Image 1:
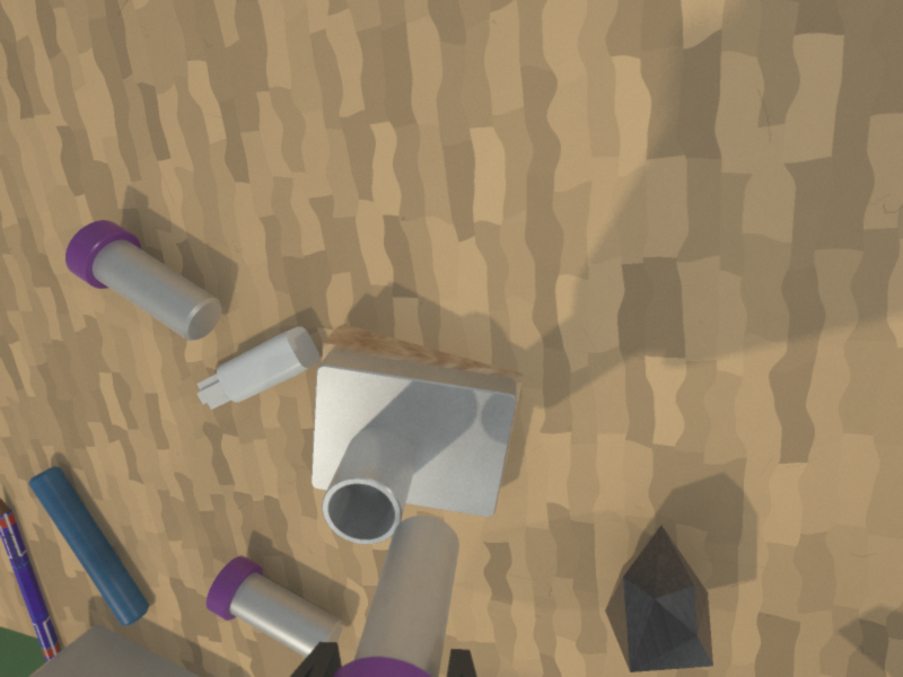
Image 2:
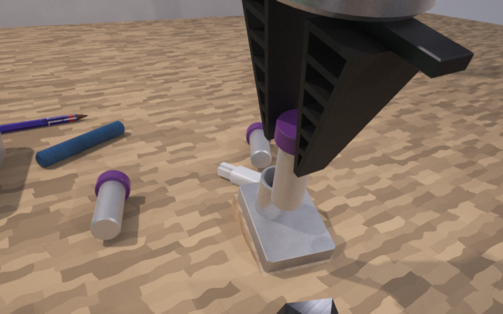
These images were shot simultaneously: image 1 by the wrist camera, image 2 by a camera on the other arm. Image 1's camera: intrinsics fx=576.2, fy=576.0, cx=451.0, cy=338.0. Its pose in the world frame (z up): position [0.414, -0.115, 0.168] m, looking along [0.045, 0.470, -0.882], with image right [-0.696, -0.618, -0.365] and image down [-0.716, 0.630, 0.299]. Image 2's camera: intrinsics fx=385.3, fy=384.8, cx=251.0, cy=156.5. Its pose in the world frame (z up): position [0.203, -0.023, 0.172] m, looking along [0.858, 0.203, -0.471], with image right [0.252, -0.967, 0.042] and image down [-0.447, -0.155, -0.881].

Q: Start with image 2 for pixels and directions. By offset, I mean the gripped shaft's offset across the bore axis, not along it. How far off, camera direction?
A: 17.8 mm too close to the camera.
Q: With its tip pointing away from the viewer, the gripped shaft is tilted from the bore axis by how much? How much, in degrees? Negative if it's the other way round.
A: -0.1
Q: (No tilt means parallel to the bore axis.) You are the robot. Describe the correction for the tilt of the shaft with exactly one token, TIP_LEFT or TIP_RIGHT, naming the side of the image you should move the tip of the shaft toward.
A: TIP_LEFT
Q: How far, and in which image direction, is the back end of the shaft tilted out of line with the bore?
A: 3.6° to the left
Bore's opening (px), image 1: (361, 512)
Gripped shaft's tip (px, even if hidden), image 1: (426, 539)
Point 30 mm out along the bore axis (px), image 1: (331, 595)
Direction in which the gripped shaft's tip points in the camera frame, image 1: [0.13, -0.40, 0.91]
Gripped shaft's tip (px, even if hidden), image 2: (286, 199)
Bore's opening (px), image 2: (279, 178)
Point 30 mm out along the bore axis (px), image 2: (288, 142)
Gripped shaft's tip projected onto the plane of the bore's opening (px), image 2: (285, 202)
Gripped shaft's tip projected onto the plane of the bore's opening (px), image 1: (427, 532)
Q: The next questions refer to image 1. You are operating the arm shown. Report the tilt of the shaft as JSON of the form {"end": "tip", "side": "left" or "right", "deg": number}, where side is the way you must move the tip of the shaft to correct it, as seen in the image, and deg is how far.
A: {"end": "tip", "side": "left", "deg": 1.7}
